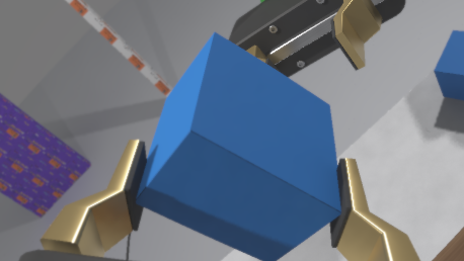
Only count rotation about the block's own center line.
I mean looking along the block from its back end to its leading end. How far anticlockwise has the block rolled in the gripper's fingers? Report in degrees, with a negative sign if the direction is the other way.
-31
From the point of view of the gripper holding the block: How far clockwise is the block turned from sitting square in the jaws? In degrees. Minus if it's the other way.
31
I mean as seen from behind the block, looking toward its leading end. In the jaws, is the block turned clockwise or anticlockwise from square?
clockwise
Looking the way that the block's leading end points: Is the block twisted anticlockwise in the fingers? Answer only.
no
